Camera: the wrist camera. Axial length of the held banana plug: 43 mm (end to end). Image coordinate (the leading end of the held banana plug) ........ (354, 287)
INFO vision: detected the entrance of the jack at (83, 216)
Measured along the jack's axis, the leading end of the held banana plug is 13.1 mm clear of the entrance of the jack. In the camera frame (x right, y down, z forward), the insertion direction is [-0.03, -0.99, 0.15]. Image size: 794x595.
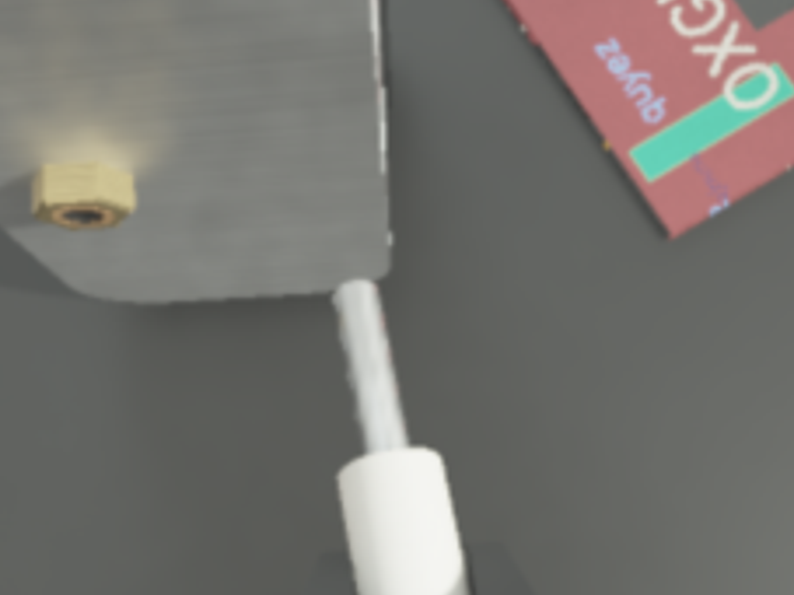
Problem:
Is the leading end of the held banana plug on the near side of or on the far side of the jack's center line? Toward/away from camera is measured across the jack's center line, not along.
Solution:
near side

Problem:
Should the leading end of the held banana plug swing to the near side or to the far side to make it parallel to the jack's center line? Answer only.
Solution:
near side

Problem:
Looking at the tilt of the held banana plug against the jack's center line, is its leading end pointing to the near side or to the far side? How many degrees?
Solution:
far side, 15.6 degrees

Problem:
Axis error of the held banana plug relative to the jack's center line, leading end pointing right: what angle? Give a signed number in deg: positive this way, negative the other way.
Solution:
-5.3

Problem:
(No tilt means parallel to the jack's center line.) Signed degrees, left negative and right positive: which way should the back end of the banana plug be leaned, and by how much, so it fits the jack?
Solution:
-5.3°

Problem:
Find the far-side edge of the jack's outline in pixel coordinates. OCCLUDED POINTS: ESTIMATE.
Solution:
(85, 223)

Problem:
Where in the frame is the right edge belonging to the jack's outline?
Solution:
(105, 215)

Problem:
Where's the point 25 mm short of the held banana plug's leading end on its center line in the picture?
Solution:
(404, 548)

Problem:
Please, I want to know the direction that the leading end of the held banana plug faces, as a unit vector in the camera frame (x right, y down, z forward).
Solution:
[-0.14, -0.91, 0.40]

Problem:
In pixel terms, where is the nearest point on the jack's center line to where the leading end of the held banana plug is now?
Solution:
(83, 335)

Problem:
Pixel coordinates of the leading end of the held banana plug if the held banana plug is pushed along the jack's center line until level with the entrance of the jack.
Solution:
(348, 151)

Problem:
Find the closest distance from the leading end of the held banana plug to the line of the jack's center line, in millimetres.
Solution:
31.8 mm
